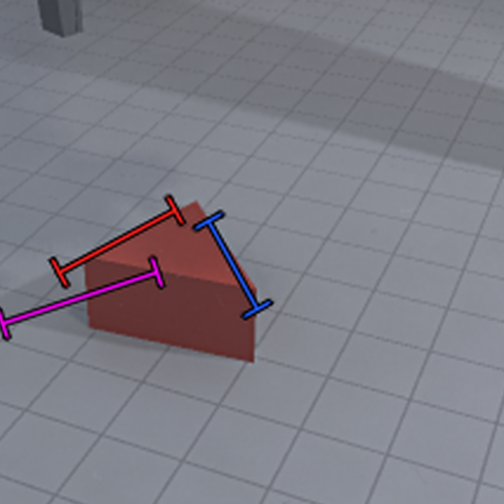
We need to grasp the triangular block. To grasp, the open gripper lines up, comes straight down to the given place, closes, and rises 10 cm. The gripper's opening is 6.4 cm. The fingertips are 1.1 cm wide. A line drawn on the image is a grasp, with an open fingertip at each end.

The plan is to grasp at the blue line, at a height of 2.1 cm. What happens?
A finger hits the triangular block on the way in.
